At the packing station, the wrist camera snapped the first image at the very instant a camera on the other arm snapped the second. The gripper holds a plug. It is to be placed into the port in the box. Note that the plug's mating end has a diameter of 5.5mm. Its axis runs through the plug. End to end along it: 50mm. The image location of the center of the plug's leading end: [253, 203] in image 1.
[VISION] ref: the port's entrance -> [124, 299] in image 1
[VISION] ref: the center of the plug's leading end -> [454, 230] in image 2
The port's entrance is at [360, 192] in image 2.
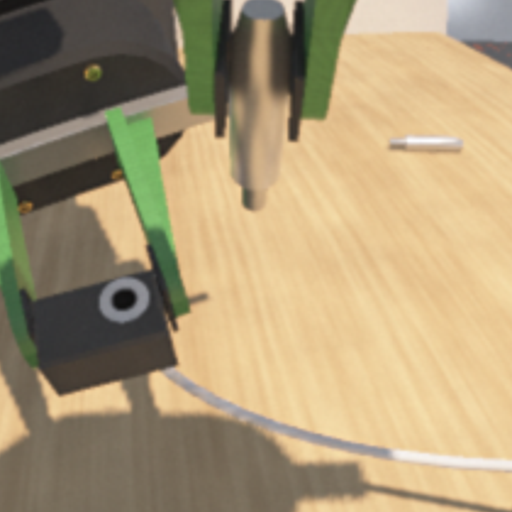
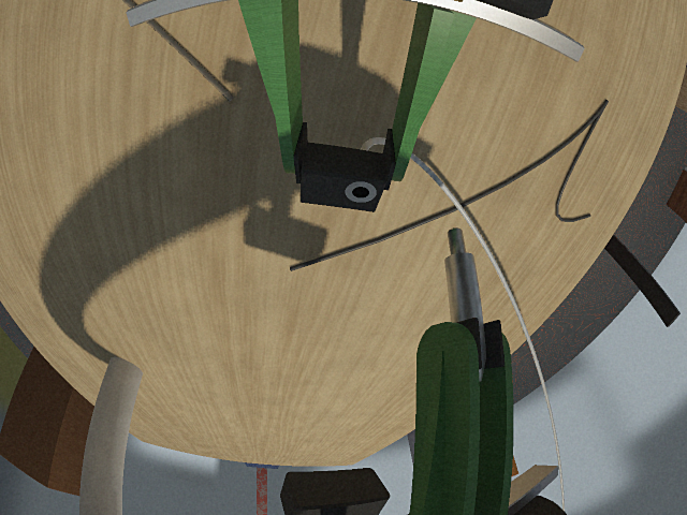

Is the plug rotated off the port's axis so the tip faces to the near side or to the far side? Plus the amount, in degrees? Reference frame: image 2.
4° to the near side

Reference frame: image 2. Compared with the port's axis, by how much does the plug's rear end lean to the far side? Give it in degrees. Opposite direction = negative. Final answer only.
4
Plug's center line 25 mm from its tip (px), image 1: [257, 121]
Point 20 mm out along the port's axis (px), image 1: [104, 246]
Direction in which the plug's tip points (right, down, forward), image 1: [-0.05, 0.49, 0.87]
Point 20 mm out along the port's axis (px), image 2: [359, 238]
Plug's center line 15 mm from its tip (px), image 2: [460, 270]
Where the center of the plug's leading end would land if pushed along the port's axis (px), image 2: [448, 197]
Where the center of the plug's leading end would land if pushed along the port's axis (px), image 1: [255, 244]
